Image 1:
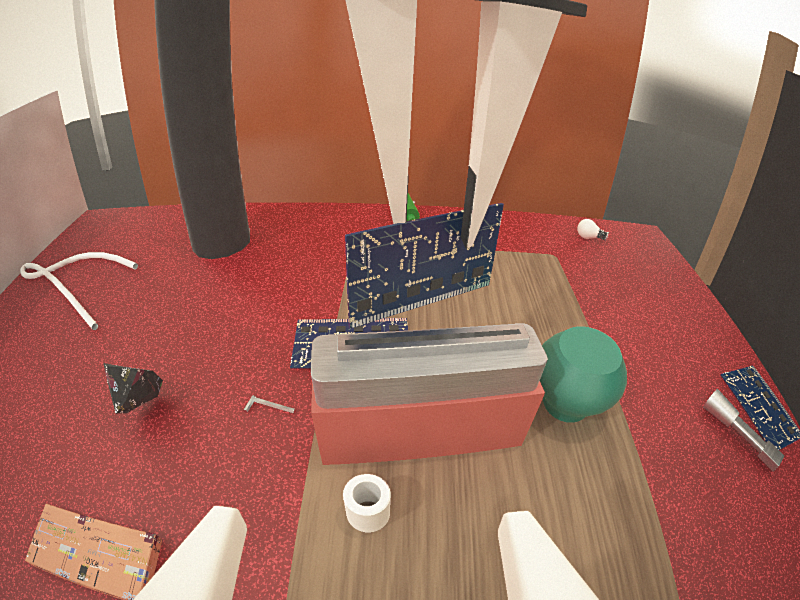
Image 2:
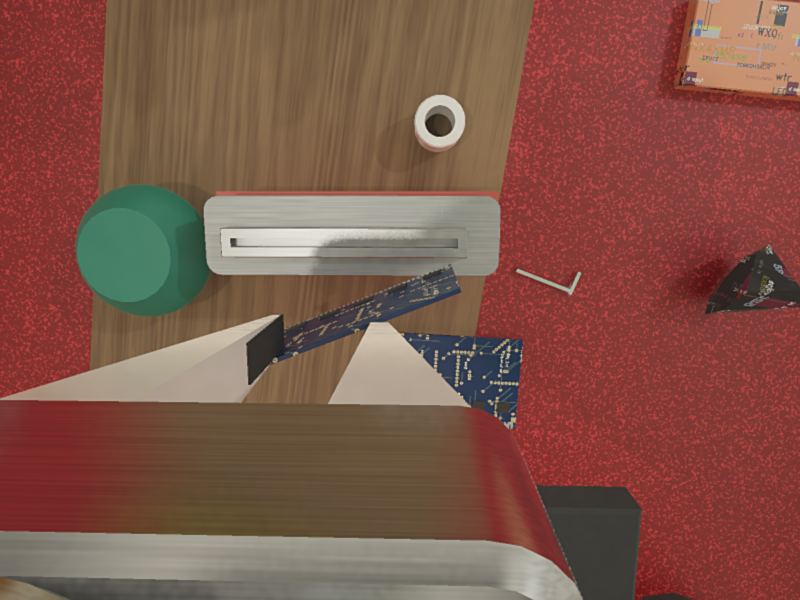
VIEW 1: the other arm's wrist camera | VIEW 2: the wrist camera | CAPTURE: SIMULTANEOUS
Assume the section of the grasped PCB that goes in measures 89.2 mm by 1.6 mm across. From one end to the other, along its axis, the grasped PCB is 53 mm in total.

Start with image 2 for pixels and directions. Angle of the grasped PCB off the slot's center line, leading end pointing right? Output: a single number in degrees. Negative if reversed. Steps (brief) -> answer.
Leading end at x=348, y=305
50 mm back along its center line: x=327, y=338
If it were straight, that would be at x=329, y=335
The difference has a component of 1.5 px left
At about 3.14 px/mm, that's 1.5 / 3.14 = 0.5 mm
Its rear end leans asin(0.5 / 50) = 1° that way, so its leading end points right
Final answer: 1
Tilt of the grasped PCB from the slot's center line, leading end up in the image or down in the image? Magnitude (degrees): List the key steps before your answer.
Leading end at x=348, y=305
50 mm back along its center line: x=327, y=338
If it were straight, that would be at x=329, y=335
The difference has a component of 3.3 px down in the image
At about 3.07 px/mm, that's 3.3 / 3.07 = 1.1 mm
Its rear end leans asin(1.1 / 50) = 1° that way, so its leading end points up in the image
Final answer: Up, 1°
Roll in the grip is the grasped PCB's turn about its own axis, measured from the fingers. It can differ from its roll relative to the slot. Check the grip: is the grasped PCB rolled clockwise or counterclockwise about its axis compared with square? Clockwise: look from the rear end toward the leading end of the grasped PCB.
Counterclockwise
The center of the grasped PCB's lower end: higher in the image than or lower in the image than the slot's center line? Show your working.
Leading end at x=348, y=305, slot at x=343, y=243
Gap along the axis ≈ 0.9 mm
Pushed straight in, it lands at x=348, y=305
Its miss has a component of 62.0 px down in the image
Scale that way ≈ 2.46 px/mm
Offset = 62.0 / 2.46 = 25.2 mm
Final answer: Lower
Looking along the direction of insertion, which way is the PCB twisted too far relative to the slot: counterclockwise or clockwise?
counterclockwise
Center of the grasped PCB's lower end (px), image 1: x=424, y=304
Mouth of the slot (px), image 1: x=436, y=337
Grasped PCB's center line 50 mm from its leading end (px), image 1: x=432, y=222
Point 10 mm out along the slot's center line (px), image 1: x=437, y=322
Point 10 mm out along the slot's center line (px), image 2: x=339, y=245
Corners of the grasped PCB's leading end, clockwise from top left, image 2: x=253, y=340, x=445, y=265, x=447, y=269, x=255, y=343
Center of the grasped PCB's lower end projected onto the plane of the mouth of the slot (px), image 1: x=424, y=305
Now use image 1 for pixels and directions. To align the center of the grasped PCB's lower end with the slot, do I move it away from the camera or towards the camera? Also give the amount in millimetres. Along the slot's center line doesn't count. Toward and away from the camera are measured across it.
Towards, 24.1 mm
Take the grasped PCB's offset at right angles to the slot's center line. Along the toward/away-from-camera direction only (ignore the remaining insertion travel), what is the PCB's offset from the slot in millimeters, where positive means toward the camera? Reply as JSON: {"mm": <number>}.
{"mm": -24.1}
